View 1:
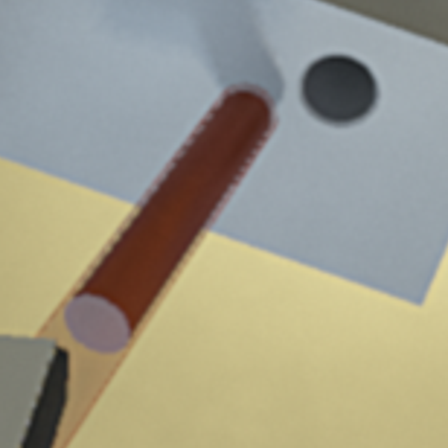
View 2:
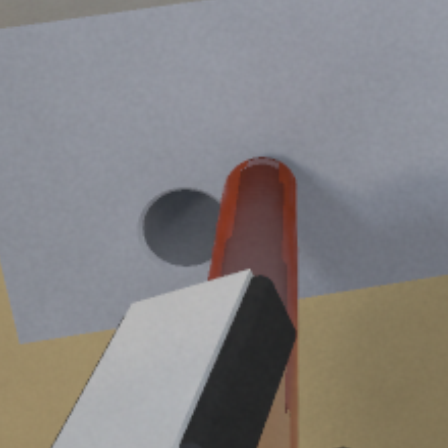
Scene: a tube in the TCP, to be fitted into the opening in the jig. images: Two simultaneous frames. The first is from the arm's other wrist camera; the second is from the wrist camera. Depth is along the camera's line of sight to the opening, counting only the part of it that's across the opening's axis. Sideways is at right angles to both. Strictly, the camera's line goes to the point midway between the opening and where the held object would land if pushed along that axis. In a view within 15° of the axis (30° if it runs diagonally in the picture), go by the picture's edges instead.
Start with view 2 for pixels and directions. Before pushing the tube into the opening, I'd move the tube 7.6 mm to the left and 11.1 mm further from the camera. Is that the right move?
No. Swing the tube's tail end 4° to the left and 9° further from the camera, pivoting on its tip. Then make that move, and guide it straight in.
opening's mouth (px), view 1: (339, 90)
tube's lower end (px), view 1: (250, 108)
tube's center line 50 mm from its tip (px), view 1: (99, 321)
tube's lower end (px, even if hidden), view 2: (260, 190)
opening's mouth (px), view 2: (185, 230)
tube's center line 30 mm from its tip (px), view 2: (253, 270)
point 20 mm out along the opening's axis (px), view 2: (153, 304)
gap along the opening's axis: 4.0 mm
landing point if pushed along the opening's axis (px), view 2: (264, 177)
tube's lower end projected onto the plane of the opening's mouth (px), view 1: (255, 97)
